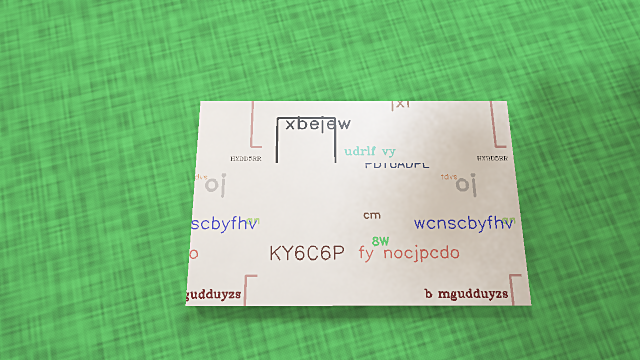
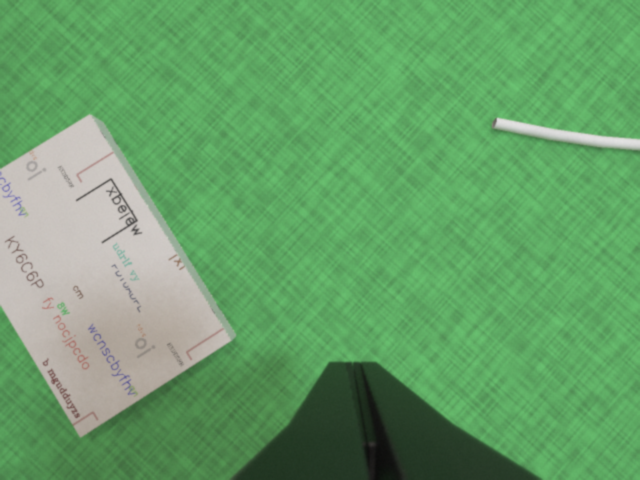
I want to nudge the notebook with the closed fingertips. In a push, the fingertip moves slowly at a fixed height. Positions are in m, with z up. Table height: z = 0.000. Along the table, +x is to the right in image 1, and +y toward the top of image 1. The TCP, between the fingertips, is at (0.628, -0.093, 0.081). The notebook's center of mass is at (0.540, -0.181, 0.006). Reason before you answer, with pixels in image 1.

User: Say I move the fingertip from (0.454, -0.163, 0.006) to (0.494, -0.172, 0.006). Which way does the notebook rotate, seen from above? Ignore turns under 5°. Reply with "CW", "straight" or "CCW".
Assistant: Center of mass: (355, 199)
Path: (150, 158) to (244, 177)
The line of the push goes through the center of mass.
That leaves almost no lever to turn it.
Answer: straight
